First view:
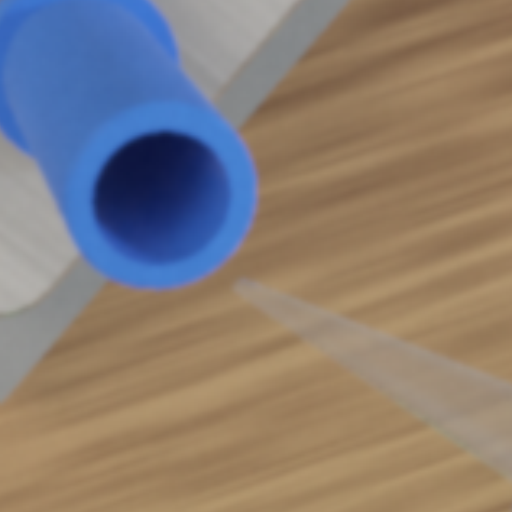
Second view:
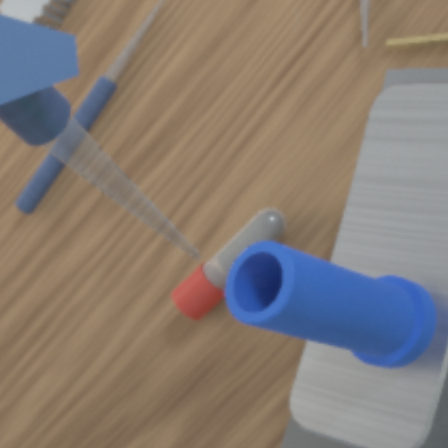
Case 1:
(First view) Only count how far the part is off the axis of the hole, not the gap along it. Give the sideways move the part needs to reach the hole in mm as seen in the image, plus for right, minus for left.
-2 mm

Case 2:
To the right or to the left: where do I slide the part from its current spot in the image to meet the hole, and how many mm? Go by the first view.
To the left, 2 mm

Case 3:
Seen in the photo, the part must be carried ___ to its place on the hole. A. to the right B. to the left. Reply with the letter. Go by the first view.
B

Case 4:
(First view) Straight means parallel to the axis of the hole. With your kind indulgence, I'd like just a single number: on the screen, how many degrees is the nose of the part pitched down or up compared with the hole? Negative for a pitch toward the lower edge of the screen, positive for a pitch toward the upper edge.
-3°

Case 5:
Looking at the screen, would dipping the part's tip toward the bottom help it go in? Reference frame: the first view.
No

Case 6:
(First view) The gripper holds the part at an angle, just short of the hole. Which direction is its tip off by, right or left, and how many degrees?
Left, 16 degrees

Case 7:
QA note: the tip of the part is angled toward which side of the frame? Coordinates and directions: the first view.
Left

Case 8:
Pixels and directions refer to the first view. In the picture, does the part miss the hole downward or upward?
It misses downward in the picture.
